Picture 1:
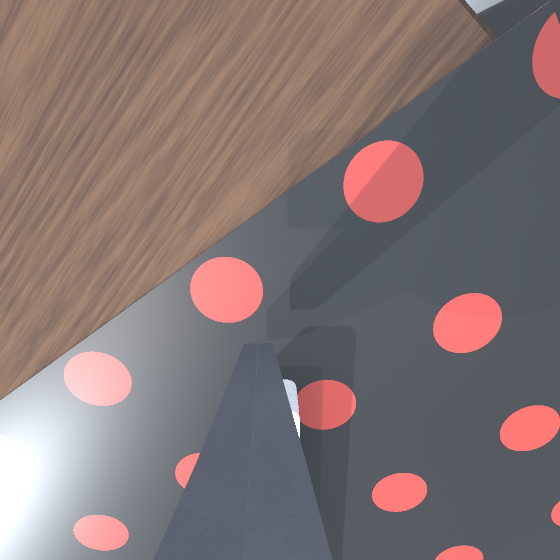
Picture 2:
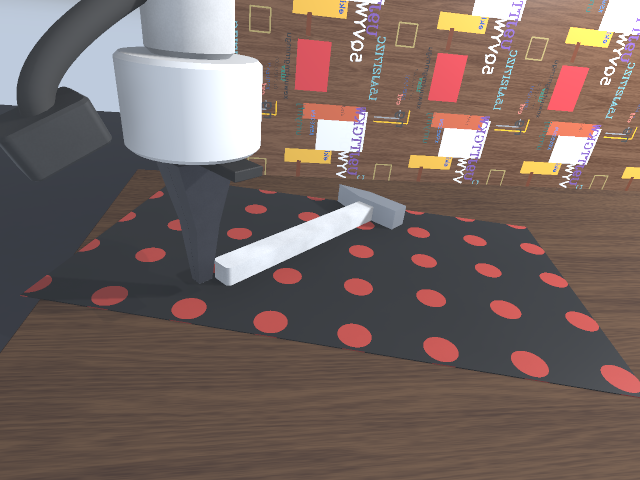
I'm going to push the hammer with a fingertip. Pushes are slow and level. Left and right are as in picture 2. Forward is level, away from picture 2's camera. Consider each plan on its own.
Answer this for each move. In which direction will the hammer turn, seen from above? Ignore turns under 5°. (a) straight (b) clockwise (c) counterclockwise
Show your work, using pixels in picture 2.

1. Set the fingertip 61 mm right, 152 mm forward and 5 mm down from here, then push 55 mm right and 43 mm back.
Center of mass: (365, 210)
Path: (297, 206) to (352, 229)
Looking along the push, its line passes 41 mm right of the center of mass.
Pushing on the right turns it counterclockwise.
Answer: c

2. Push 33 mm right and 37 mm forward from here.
Center of mass: (365, 210)
Path: (202, 279) to (255, 257)
The line of the push goes through the center of mass.
That leaves almost no lever to turn it.
Answer: a

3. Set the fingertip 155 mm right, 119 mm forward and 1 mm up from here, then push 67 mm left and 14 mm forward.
Center of mass: (365, 210)
Path: (391, 223) to (323, 211)
Looking along the push, its line passes 24 mm left of the center of mass.
Pushing on the left turns it clockwise.
Answer: b

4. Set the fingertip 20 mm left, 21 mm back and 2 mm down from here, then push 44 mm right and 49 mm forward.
Center of mass: (365, 210)
Path: (164, 297) to (243, 263)
Looking along the push, its line passes 1 mm left of the center of mass.
That leaves almost no lever to turn it.
Answer: a

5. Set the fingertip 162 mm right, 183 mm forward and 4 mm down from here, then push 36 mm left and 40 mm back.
Center of mass: (365, 210)
Path: (388, 202) to (359, 215)
Looking along the push, its line passes 1 mm right of the center of mass.
That leaves almost no lever to turn it.
Answer: a
